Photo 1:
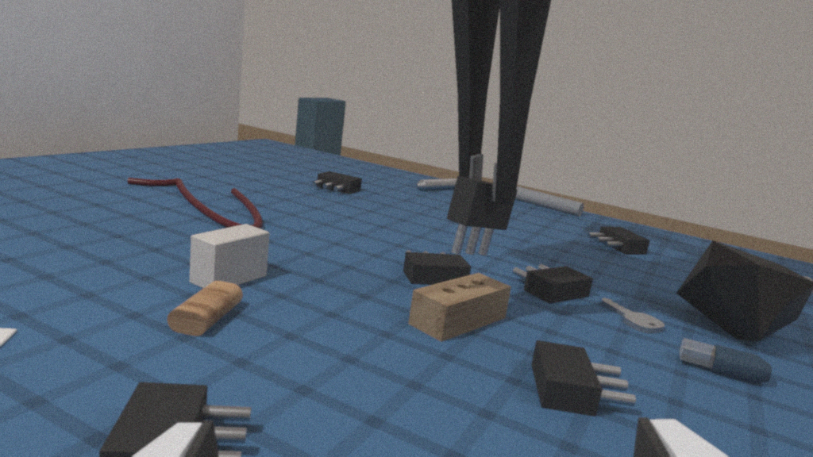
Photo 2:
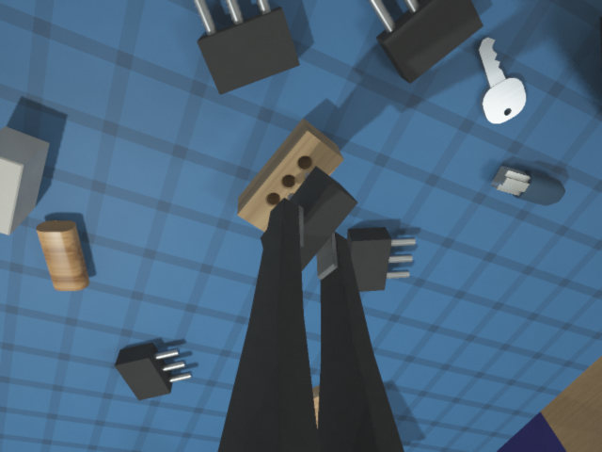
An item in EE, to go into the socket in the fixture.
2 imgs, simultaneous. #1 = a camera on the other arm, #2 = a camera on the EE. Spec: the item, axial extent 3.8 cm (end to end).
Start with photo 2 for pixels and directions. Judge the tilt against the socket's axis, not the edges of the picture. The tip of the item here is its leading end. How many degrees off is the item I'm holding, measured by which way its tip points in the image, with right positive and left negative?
-7°

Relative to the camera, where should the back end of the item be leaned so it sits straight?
Away from the camera

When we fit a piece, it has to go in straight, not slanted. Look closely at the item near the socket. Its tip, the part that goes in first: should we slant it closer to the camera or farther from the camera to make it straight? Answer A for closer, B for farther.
A

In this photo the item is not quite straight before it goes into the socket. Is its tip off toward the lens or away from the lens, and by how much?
Away from the lens, 7°
